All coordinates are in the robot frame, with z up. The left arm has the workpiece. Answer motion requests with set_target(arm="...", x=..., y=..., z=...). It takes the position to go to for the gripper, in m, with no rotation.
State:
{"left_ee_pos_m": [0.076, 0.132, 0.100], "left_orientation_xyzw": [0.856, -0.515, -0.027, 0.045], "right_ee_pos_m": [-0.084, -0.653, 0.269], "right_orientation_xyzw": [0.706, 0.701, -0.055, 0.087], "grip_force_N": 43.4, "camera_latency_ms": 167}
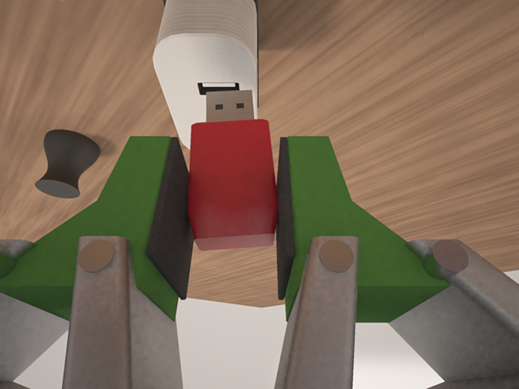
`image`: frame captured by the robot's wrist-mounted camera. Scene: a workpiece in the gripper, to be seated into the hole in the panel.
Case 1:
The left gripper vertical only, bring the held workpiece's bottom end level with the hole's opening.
set_target(arm="left", x=0.076, y=0.132, z=0.090)

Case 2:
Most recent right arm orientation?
[0.706, 0.701, -0.055, 0.087]
